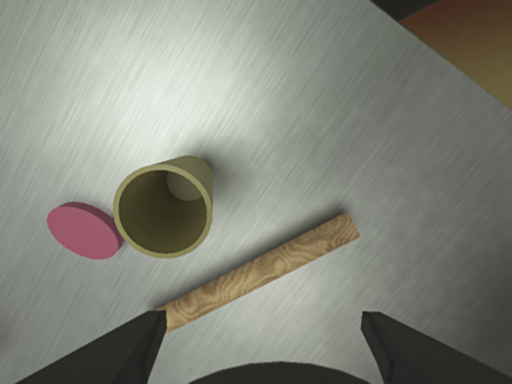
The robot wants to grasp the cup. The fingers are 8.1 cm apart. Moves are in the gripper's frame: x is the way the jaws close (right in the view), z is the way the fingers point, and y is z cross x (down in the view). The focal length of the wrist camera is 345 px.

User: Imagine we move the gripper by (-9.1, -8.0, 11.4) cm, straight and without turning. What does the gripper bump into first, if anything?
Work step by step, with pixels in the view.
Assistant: Path of the gripper's tip: (264, 319) to (125, 109)
Height above the table: 18.1 cm to 6.7 cm
Nothing is in the way.
Answer: Nothing
